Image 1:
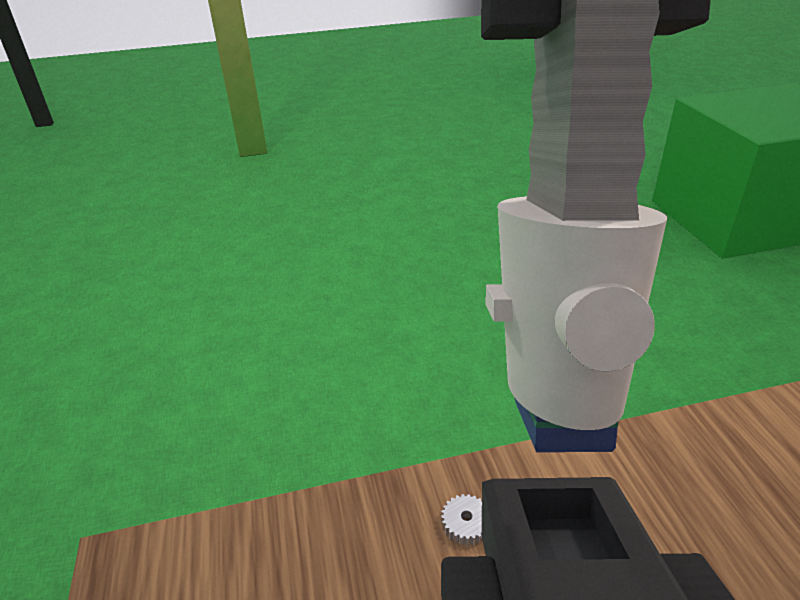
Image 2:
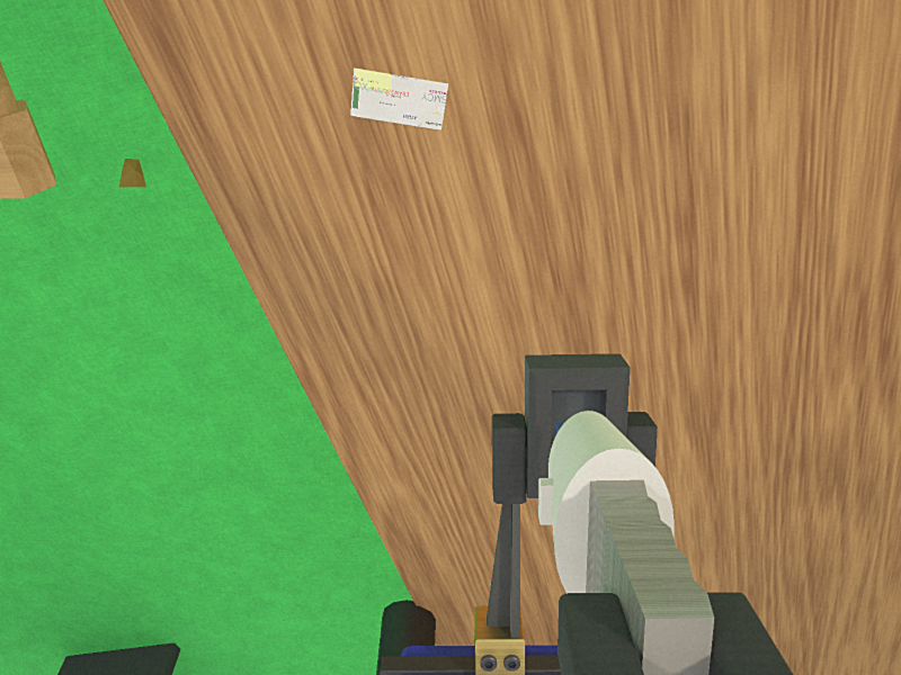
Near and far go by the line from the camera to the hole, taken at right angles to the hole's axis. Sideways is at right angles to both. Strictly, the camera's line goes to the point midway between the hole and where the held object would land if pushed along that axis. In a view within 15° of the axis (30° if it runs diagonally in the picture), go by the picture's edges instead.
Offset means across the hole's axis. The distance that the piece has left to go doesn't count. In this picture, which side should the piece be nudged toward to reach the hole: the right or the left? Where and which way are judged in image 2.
It should be nudged toward the right.
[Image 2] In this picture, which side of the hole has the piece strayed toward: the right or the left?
It has strayed toward the left.
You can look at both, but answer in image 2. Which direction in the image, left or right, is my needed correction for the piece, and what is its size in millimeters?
Right, 2.6 mm
